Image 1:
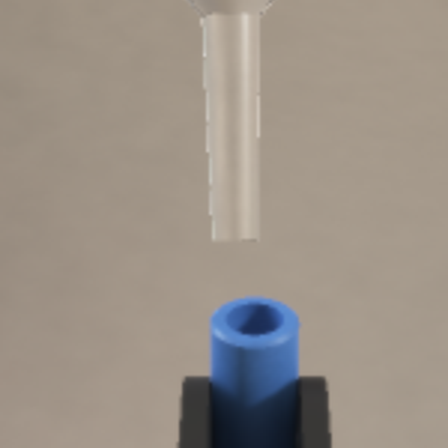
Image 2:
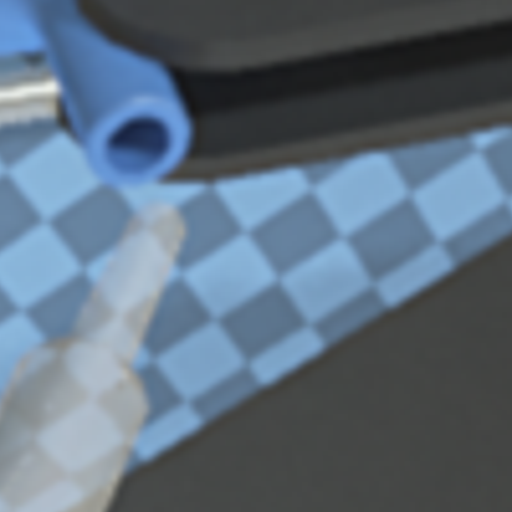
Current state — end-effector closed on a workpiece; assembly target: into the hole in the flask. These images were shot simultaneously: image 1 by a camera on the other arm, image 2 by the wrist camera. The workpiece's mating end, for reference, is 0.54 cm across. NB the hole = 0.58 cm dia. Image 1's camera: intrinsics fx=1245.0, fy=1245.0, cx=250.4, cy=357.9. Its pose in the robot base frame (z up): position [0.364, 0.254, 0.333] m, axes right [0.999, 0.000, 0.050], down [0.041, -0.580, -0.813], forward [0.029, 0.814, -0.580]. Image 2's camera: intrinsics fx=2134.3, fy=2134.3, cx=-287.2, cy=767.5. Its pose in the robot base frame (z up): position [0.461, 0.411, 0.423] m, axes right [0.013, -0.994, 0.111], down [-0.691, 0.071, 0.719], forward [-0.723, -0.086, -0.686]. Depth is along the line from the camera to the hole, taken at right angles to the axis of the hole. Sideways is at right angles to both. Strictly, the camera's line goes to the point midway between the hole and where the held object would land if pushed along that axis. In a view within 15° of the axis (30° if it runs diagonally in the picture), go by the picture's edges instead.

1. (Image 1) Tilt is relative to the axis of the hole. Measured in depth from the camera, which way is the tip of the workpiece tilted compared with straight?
Toward the camera

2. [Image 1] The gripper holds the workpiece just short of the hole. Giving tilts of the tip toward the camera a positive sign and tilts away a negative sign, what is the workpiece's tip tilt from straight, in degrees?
+29°

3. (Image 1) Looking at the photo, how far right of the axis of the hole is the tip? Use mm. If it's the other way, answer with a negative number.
-2

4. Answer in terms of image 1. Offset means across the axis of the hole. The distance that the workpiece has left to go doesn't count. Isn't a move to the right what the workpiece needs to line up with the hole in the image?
Yes
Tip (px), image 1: (235, 240)
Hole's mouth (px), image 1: (254, 319)
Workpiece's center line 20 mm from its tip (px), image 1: (231, 22)
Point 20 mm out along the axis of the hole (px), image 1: (255, 131)
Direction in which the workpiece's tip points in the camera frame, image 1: [0.02, 0.99, 0.11]
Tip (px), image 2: (158, 225)
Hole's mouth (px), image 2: (138, 145)
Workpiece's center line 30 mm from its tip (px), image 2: (53, 448)
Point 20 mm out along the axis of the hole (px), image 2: (197, 288)
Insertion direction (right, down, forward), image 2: [-0.10, -0.75, 0.65]
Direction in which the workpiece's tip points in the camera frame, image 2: [0.38, -0.70, 0.60]
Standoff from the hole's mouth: 9 mm
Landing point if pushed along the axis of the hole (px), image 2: (133, 164)
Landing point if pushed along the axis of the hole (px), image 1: (235, 318)
